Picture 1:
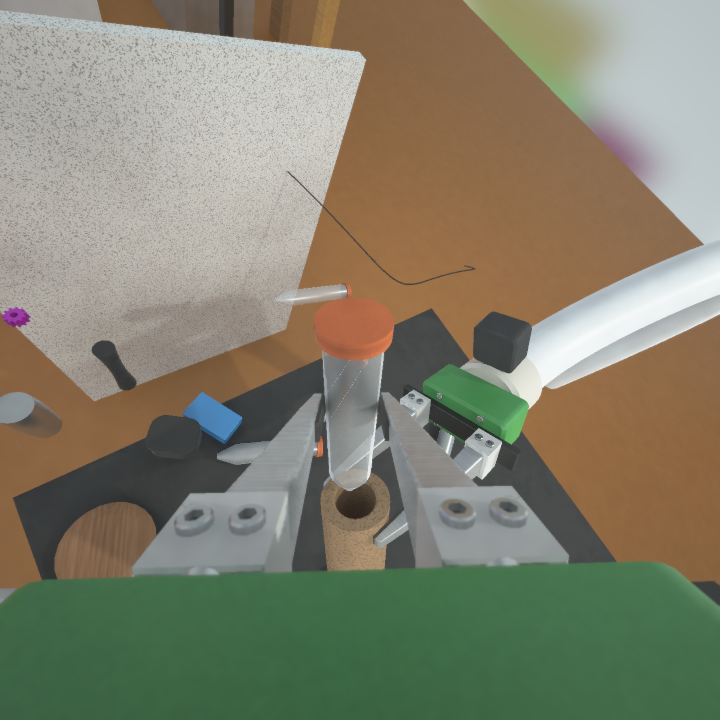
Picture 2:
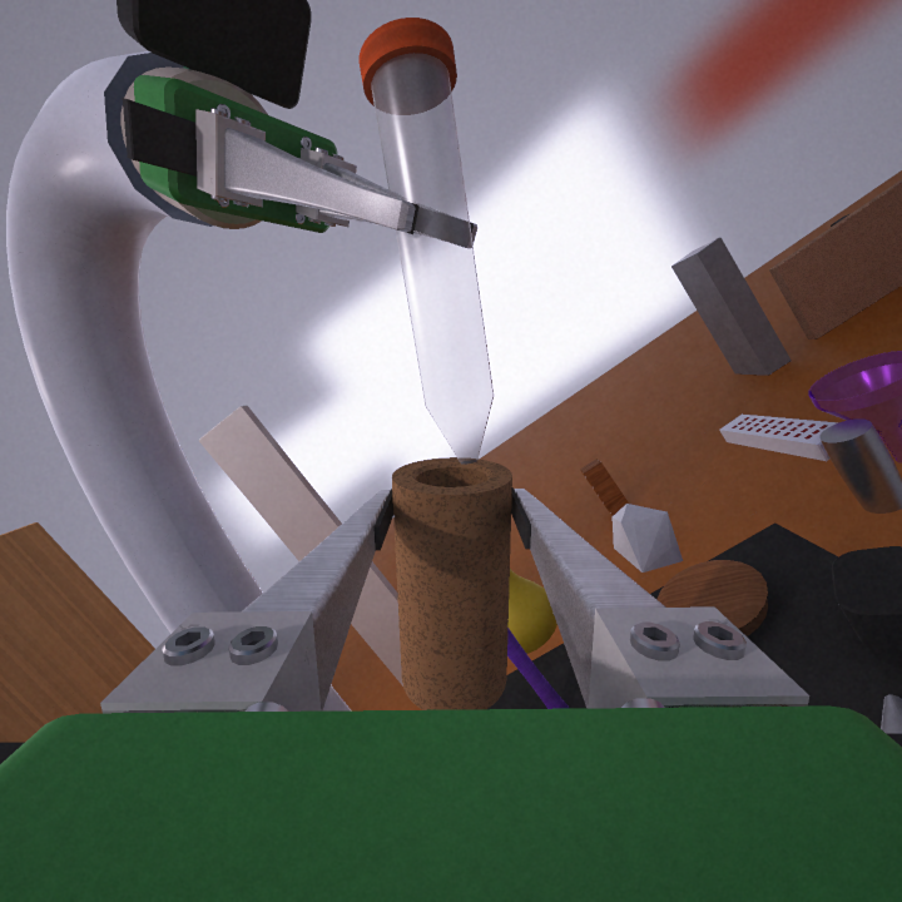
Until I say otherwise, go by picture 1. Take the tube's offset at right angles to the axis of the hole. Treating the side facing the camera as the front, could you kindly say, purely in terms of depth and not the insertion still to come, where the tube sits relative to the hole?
Behind it

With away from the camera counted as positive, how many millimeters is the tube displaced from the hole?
4.6 mm

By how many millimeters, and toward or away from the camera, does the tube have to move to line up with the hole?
4.6 mm toward the camera.

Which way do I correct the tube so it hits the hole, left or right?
right

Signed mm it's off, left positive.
3.3 mm

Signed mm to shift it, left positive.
-3.3 mm

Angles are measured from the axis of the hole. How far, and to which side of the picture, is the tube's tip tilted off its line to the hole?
2° to the left

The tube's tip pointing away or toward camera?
away
